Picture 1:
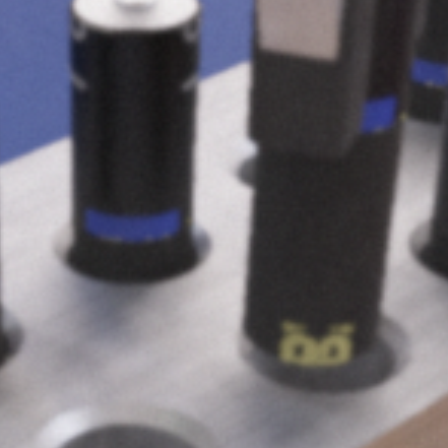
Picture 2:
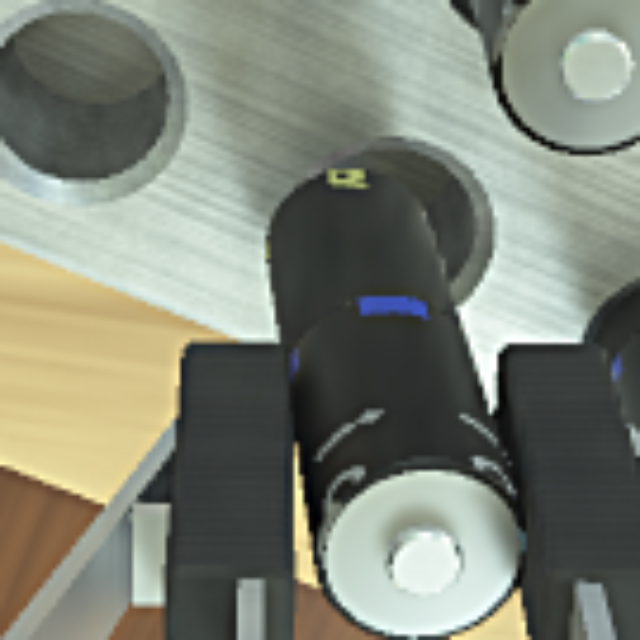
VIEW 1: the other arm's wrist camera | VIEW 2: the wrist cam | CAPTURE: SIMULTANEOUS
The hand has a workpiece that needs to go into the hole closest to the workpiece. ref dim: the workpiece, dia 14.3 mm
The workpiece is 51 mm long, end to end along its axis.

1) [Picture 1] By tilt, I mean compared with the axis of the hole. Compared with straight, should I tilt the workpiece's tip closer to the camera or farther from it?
Farther from the camera.
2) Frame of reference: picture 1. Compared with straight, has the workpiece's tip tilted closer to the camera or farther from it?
Closer to the camera.
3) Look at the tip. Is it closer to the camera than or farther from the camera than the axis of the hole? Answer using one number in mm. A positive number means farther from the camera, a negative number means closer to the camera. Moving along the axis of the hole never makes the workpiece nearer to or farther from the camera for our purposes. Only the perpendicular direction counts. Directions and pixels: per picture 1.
-3
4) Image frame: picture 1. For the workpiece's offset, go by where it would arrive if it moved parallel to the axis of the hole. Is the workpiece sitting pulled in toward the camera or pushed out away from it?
Pulled in toward the camera, 3 mm.
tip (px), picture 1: [309, 332]
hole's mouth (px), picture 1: [323, 343]
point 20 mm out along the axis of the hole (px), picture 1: [339, 175]
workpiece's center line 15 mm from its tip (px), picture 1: [322, 200]
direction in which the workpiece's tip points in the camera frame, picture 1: [-0.01, 0.84, 0.54]
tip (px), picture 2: [348, 244]
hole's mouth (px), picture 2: [387, 236]
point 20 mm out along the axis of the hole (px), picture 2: [399, 340]
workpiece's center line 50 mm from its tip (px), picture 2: [423, 555]
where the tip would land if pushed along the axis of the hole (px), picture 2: [346, 228]
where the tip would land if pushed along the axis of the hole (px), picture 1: [307, 359]
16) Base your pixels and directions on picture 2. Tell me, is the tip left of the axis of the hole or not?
yes
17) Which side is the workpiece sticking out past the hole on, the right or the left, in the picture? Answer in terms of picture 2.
left
